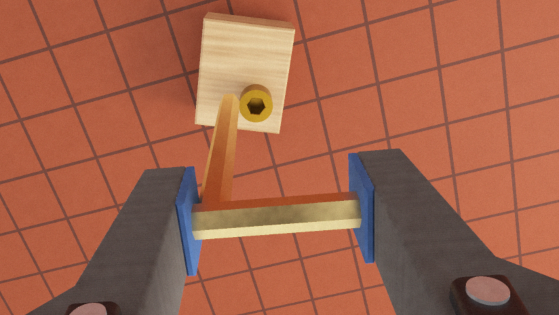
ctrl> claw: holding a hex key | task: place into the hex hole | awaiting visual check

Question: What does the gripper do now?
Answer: Twist the hex key 12° clockwise, as seen from its rear end. Shift the hex key 0.010 m to the right and 0.008 m further from the camera. Then guide it straight in.
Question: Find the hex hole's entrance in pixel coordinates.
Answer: [255, 106]
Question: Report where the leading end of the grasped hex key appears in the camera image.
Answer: [229, 101]
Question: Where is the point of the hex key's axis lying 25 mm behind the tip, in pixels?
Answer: [226, 124]
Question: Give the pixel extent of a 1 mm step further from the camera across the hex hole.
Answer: 2.3
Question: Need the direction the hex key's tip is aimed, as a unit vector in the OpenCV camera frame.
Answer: [0.02, -0.38, 0.93]
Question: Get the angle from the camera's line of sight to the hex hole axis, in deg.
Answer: 17
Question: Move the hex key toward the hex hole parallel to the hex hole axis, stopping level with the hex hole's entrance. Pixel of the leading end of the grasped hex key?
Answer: [232, 85]
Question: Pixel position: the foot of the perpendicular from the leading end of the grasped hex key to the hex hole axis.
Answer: [256, 125]
